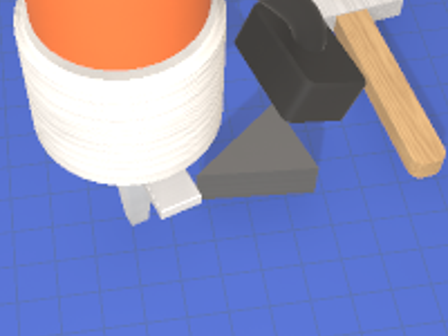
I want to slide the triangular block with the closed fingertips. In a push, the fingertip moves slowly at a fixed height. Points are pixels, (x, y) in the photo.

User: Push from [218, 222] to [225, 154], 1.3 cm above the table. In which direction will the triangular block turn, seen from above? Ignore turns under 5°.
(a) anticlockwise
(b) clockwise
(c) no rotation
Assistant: b
